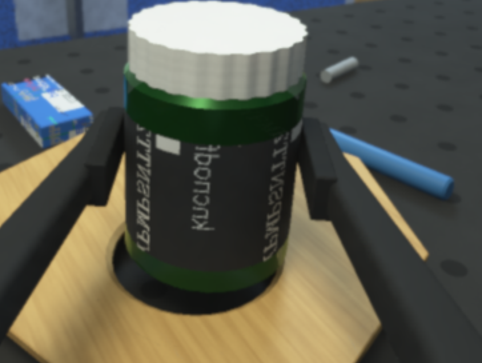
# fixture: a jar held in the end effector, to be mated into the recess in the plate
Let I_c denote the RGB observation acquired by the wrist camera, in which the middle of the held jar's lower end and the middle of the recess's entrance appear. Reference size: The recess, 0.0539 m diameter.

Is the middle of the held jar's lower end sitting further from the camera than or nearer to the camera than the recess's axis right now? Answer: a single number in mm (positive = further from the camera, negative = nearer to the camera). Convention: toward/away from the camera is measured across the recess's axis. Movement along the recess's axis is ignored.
0.3
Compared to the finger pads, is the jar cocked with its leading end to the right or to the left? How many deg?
0°
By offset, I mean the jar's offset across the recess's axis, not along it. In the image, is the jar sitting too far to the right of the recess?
Yes
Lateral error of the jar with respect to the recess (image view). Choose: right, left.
Right
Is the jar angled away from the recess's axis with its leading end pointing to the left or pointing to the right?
left
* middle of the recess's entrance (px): (194, 250)
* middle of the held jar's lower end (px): (206, 240)
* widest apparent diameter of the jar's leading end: 149 px
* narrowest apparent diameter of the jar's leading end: 93 px
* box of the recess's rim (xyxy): [111, 202, 278, 311]
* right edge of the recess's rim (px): (277, 252)
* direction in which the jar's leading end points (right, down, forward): [-0.03, 0.93, 0.37]
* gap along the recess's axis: 3.8 mm
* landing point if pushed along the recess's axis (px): (205, 249)
